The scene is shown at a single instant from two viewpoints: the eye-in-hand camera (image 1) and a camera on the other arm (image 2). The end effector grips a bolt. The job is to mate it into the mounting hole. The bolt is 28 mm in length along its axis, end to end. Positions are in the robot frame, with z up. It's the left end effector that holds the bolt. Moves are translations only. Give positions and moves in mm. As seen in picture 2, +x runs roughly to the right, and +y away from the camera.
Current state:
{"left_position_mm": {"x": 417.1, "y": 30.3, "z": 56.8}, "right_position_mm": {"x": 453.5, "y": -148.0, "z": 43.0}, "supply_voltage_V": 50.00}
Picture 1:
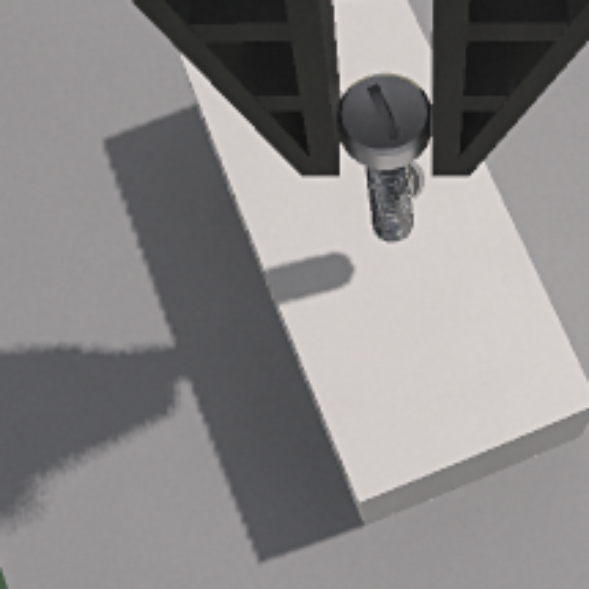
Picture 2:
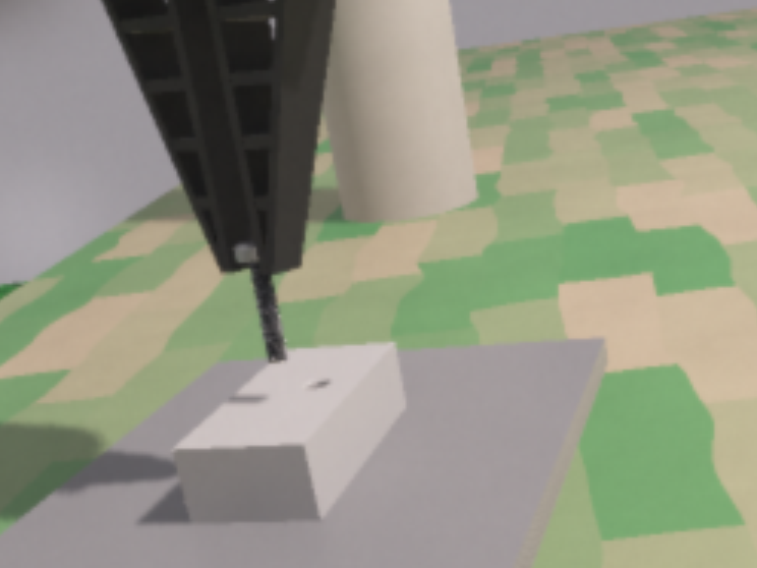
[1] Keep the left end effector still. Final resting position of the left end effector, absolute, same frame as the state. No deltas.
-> {"x": 417.1, "y": 30.3, "z": 56.8}
